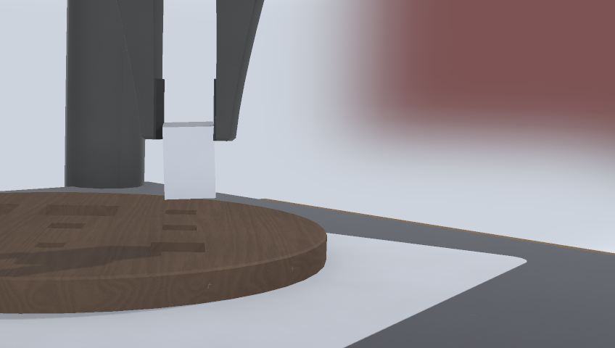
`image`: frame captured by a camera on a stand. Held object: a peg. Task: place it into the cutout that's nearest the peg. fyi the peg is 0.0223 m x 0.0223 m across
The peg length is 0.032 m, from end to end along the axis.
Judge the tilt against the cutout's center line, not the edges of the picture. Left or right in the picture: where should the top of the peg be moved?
Right
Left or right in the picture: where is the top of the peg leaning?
Left
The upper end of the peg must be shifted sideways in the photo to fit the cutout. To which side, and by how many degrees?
Right, 3°
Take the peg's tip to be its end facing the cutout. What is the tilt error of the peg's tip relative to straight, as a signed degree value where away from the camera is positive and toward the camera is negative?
+3°
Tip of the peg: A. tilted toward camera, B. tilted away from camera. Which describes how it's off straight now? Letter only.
B
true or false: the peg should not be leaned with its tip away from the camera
true
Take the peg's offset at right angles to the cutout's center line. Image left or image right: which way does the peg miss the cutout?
Image right
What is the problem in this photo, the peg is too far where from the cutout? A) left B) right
B
